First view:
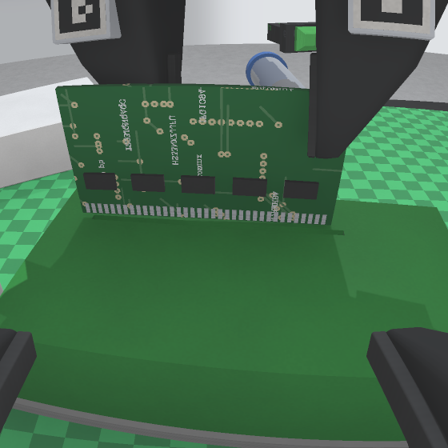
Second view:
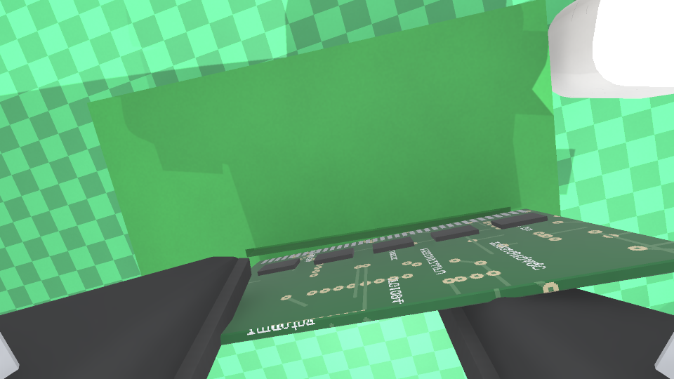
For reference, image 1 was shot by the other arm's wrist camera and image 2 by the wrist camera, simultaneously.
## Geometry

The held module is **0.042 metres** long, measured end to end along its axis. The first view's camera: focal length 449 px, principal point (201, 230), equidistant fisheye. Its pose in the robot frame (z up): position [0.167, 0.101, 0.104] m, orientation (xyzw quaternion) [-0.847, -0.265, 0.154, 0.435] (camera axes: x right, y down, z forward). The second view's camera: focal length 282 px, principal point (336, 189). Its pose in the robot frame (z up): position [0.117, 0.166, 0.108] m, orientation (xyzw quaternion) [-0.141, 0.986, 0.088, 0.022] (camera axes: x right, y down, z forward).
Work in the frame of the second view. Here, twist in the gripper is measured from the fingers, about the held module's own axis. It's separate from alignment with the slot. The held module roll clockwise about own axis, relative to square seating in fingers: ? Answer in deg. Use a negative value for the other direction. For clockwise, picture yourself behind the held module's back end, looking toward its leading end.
-13
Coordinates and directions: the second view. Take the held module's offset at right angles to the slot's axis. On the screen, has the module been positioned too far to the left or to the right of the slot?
It has been positioned too far to the right.
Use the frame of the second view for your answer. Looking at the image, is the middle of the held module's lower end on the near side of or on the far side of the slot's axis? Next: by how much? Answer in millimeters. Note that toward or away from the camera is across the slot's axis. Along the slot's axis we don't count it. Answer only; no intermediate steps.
far side, 2.0 mm
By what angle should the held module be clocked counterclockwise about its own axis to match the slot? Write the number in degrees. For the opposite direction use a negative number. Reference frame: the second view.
-3
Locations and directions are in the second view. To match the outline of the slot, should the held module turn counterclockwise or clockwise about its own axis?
clockwise
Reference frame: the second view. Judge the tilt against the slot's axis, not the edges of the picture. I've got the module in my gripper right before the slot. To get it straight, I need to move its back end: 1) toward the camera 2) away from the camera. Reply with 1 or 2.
2
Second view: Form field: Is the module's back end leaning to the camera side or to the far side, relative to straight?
The back end leans 7° to the camera side.
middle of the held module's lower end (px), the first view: (204, 217)
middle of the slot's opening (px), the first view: (214, 224)
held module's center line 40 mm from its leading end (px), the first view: (200, 90)
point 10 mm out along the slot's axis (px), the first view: (213, 194)
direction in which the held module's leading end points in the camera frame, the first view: [0.02, 0.74, 0.67]
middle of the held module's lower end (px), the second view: (385, 238)
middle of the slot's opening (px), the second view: (372, 233)
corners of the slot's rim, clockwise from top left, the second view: (247, 249), (507, 207), (508, 215), (249, 257)
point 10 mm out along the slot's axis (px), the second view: (374, 246)
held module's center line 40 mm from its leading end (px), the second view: (401, 305)
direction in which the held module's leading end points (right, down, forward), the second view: [0.11, -0.05, 0.99]
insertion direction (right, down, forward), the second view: [0.07, -0.17, 0.98]
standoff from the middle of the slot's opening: 1.1 mm
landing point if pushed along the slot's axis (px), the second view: (385, 237)
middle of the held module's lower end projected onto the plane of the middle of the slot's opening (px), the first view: (204, 220)
